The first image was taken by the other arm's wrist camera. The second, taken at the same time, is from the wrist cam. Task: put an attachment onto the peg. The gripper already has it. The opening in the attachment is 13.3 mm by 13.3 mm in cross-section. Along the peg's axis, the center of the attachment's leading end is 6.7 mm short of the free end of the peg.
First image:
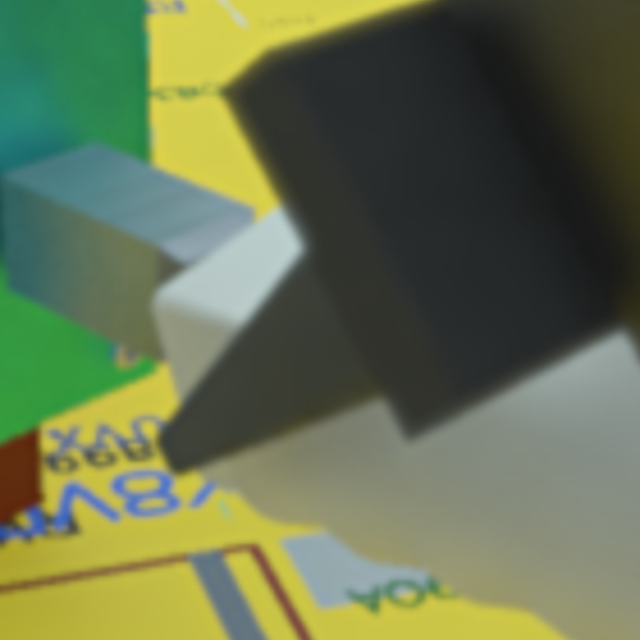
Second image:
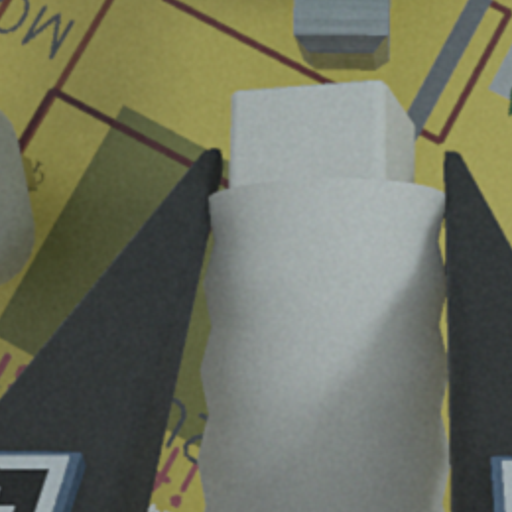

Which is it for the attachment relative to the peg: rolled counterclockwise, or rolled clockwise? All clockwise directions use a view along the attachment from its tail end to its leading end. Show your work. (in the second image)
Across its leading end, its midline runs from [256, 114] to [401, 104]
Matched to the peg, that would run from [252, 110] to [402, 108]
So it's rolled about 12° counterclockwise
Answer: counterclockwise
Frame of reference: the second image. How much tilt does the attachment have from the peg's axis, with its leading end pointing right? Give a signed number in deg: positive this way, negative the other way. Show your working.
Leading end at [327, 109]
50 mm back along its center line: [324, 465]
If it were straight, that would be at [319, 462]
The difference has a component of 4.4 px right
At about 7.36 px/mm, that's 4.4 / 7.36 = 0.6 mm
Its tail end leans asin(0.6 / 50) = 1° that way, so its leading end points left
Answer: -1
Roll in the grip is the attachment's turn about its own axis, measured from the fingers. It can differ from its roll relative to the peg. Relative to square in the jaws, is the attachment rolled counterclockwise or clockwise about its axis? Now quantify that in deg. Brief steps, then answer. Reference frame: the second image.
Across its leading end, its midline runs from [256, 114] to [401, 104]
Square in the fingers, that would run from [252, 110] to [402, 108]
So it's rolled about 12° counterclockwise
Answer: 12° counterclockwise
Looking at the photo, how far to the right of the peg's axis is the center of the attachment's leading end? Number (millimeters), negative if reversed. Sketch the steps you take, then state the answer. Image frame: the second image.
Leading end at [327, 109], peg at [343, 61]
Gap along the axis ≈ 6.7 mm
Pushed straight on, it lands at [328, 64]
Its miss has a component of 14.7 px left
Scale that way ≈ 6.93 px/mm
Offset = 14.7 / 6.93 = 2.1 mm
Answer: -2.1
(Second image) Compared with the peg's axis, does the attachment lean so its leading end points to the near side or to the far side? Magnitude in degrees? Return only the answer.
5° to the far side
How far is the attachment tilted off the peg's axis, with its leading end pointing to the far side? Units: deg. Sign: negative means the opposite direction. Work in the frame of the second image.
5
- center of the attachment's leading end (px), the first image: [252, 335]
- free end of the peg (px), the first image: [221, 292]
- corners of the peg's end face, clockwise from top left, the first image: [187, 264], [254, 237], [254, 318], [188, 347]
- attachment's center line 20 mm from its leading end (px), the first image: [407, 388]
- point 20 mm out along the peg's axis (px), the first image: [368, 358]
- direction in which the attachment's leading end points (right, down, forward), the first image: [-0.75, -0.22, 0.62]
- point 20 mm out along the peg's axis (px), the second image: [340, 199]
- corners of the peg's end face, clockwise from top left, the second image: [308, 52], [373, 53], [375, 70], [315, 69]
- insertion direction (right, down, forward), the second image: [0.01, -0.99, 0.13]
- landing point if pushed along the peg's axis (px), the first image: [205, 313]
